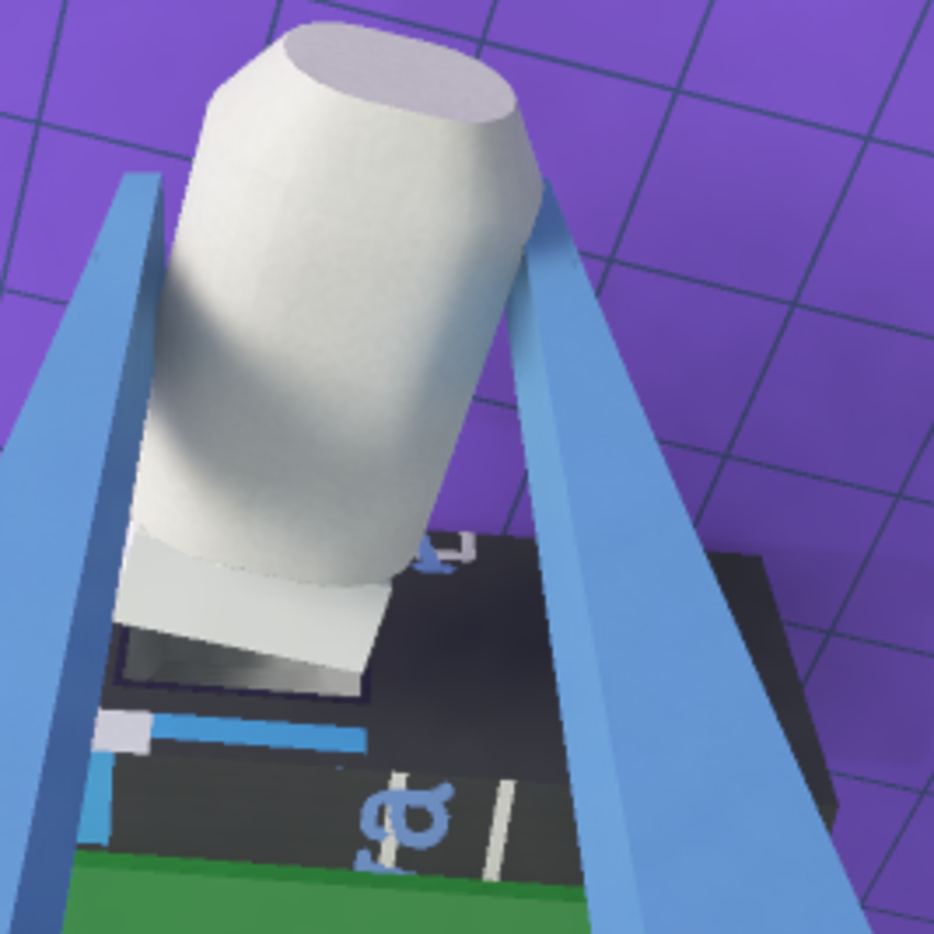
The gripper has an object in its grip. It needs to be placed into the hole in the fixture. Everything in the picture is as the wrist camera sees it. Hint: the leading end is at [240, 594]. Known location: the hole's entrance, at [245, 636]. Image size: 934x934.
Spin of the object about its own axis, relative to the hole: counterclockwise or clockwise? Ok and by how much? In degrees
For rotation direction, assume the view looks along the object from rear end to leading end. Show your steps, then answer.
Across its leading end, its midline runs from [118, 568] to [361, 620]
Matched to the hole, that would run from [118, 569] to [361, 619]
So it's rolled about 0°
Final answer: 0°
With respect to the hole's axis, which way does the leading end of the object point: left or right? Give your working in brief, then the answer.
Leading end at [240, 594]
30 mm back along its center line: [334, 286]
If it were straight, that would be at [268, 273]
The difference has a component of 67.0 px right
At about 13.68 px/mm, that's 67.0 / 13.68 = 4.9 mm
Its rear end leans asin(4.9 / 30) = 9° that way, so its leading end points left
Final answer: left
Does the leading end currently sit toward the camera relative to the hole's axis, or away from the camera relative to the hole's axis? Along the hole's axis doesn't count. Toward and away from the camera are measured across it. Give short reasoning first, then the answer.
Leading end at [240, 594], hole at [245, 636]
Gap along the axis ≈ 13.0 mm
Pushed straight in, it lands at [230, 716]
Its miss has a component of 81.2 px toward the camera
Scale that way ≈ 8.27 px/mm
Offset = 81.2 / 8.27 = 9.8 mm
Final answer: toward
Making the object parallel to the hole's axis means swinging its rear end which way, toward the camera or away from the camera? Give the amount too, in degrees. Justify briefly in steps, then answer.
If it were straight, the object would be seen about 50° from end-on
It's seen about 50° from end-on
Its rear end leans 50 - 50 = 0°
Final answer: 0°
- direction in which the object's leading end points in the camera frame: [-0.24, 0.86, 0.44]
